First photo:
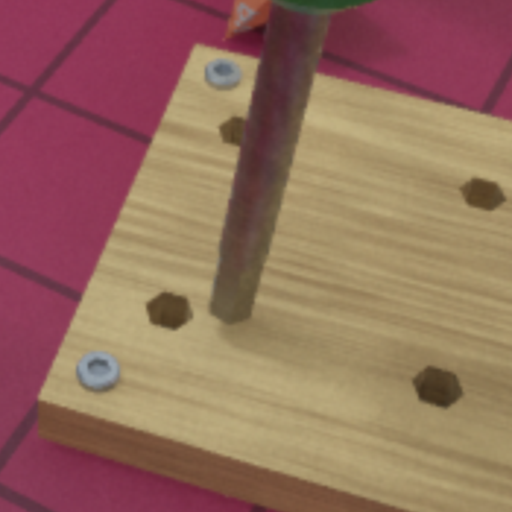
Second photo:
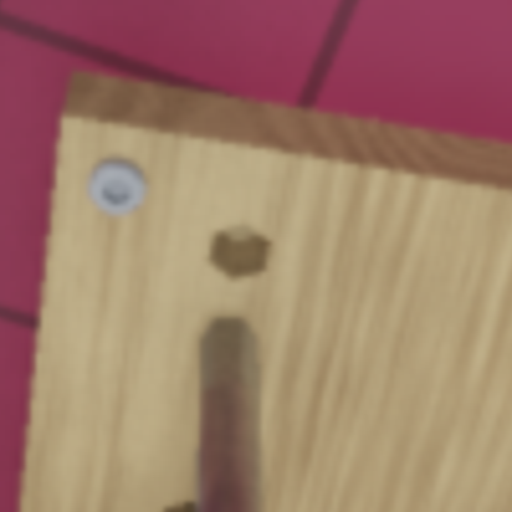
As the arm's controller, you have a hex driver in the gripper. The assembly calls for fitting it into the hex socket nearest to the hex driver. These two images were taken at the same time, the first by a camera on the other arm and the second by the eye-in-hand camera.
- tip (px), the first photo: (229, 308)
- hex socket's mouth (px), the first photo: (169, 310)
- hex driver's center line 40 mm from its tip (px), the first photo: (292, 43)
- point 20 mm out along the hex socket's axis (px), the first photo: (181, 200)
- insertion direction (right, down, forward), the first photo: [-0.01, 0.60, 0.80]
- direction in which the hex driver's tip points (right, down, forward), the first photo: [-0.07, 0.63, 0.78]
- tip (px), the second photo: (228, 337)
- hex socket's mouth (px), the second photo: (239, 252)
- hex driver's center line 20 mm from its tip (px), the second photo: (230, 479)
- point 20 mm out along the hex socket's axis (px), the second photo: (230, 381)
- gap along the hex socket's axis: 3 mm
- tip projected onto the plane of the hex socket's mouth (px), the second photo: (230, 318)
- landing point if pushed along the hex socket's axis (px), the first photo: (226, 324)

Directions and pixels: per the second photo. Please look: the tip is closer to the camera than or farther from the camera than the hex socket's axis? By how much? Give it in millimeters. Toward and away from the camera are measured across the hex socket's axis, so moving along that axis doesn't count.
farther, 7 mm

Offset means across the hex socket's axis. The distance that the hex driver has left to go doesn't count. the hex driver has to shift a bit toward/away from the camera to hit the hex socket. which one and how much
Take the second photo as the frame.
toward, 7 mm

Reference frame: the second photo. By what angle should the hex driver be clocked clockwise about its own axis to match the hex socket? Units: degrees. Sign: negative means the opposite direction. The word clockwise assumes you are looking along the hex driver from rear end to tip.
-18

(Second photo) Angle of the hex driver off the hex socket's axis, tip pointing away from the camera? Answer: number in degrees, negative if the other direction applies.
-2

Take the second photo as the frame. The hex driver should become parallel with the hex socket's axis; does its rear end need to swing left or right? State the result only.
left

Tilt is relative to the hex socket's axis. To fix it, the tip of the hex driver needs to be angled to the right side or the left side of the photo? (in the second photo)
It needs to be angled to the right side.

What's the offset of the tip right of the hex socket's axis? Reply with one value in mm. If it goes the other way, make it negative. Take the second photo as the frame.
0
